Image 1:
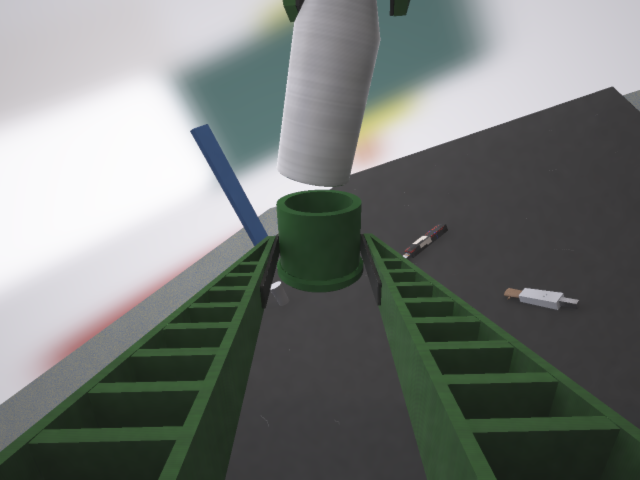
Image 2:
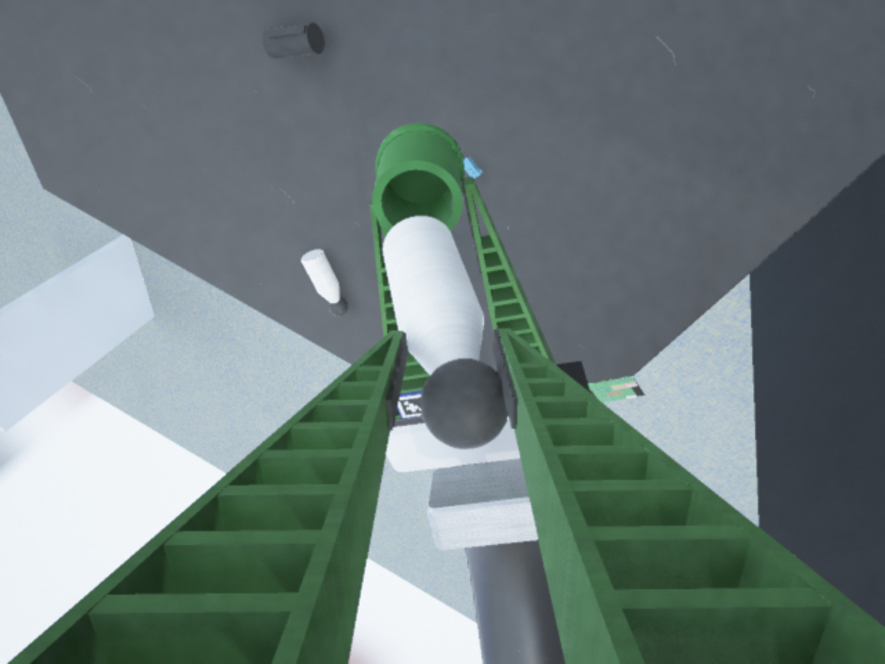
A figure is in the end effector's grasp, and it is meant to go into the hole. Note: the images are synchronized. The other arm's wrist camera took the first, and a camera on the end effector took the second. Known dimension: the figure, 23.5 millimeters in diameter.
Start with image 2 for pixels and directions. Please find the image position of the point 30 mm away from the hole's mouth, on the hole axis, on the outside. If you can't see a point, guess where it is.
(413, 256)
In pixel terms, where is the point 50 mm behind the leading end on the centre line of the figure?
(450, 354)
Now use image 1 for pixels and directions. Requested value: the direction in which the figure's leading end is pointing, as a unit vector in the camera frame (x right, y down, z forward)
[-0.18, 0.88, 0.44]
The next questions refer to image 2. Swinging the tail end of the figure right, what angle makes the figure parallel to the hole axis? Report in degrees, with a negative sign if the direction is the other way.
-11
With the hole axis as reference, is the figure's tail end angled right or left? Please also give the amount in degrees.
right, 11°
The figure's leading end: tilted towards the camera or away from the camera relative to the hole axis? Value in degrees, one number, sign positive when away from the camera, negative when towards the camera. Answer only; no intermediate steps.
1
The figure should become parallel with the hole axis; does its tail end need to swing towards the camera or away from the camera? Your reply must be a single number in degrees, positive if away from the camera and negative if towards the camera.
1
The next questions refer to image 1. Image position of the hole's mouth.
(318, 201)
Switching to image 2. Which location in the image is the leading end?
(418, 247)
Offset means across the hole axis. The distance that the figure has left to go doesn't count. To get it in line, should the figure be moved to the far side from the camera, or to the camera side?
To the camera side, 9.0 mm.
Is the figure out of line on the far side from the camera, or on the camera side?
On the far side from the camera, 9.0 mm.
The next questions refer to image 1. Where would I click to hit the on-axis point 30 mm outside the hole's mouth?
(316, 112)
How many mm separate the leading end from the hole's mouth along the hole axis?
11.9 mm
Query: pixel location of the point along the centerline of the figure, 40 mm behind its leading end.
(337, 31)
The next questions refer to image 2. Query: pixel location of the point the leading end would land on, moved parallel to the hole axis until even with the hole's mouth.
(419, 227)
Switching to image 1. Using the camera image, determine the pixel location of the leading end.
(312, 174)
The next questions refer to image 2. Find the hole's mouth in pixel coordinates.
(417, 204)
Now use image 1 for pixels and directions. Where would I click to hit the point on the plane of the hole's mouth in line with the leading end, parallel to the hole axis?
(314, 209)
